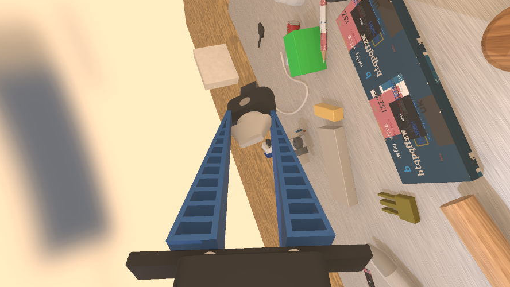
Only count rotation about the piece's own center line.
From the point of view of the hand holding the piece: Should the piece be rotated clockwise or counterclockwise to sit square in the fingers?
Clockwise
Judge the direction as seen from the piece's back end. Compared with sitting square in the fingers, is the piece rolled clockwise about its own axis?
No
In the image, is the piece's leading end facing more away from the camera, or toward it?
Away
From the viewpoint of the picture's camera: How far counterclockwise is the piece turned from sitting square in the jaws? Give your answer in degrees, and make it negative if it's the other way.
27
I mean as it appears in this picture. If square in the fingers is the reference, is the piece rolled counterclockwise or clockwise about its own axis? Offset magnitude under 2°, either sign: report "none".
Counterclockwise
